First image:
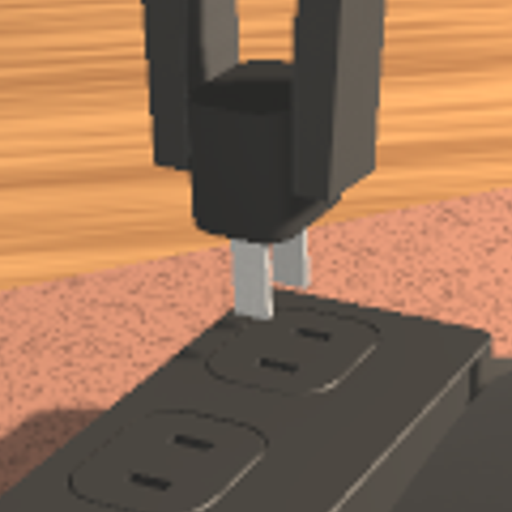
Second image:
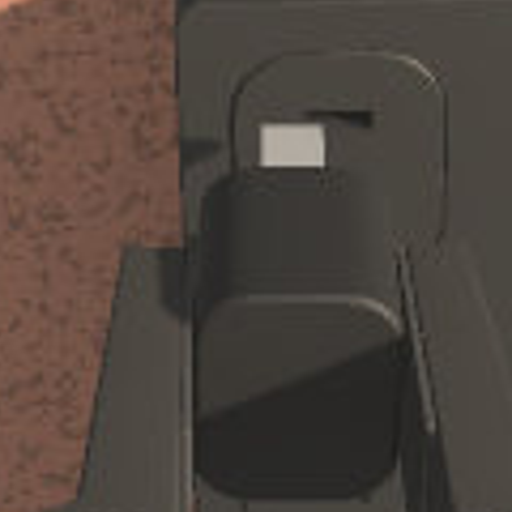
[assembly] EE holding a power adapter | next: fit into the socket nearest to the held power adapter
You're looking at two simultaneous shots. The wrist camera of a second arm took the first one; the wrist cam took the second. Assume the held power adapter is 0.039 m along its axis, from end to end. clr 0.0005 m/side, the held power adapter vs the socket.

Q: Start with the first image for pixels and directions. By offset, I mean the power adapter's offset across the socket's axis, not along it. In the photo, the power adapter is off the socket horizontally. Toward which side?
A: The left side
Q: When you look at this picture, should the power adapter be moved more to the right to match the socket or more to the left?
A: right
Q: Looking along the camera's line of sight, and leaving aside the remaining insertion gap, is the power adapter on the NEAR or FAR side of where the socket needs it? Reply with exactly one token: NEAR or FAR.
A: FAR
